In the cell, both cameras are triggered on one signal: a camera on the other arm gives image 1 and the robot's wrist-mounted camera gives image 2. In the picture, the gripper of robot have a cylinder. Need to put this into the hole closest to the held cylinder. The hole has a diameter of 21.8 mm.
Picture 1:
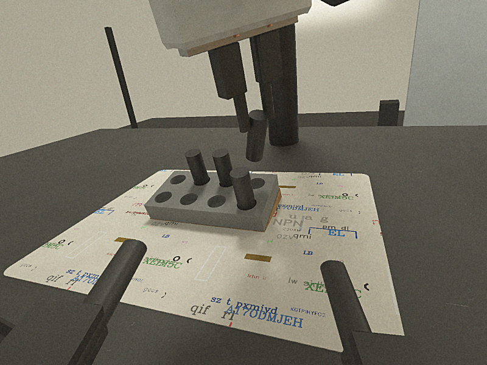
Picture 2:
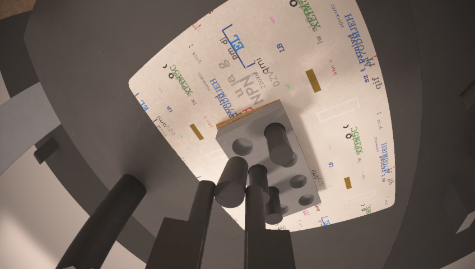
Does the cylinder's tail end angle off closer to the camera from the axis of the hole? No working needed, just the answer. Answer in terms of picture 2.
yes
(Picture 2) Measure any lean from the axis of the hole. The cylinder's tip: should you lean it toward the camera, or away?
toward
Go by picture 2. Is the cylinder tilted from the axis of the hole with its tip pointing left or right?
right
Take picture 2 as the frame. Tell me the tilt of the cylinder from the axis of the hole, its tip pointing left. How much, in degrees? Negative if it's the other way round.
-4
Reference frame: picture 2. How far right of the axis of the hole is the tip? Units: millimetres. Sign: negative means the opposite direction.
-4.1
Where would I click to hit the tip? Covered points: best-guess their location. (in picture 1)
(254, 156)
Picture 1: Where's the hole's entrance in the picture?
(255, 183)
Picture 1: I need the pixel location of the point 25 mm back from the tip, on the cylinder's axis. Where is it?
(256, 137)
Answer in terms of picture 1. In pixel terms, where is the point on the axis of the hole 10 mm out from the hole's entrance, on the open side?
(254, 176)
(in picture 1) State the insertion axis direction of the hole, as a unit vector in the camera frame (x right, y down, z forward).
[0.18, 0.80, 0.57]
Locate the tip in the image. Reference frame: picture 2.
(237, 166)
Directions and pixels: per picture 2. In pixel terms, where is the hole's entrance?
(242, 147)
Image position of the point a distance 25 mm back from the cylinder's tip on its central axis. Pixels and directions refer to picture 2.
(233, 178)
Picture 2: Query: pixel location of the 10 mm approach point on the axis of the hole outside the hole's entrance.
(242, 152)
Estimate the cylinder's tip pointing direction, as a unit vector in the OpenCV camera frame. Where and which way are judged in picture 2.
[0.09, -0.18, 0.98]
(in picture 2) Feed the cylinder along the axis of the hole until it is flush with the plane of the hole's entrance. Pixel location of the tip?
(238, 146)
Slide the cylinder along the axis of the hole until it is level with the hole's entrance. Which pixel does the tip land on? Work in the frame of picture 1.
(258, 181)
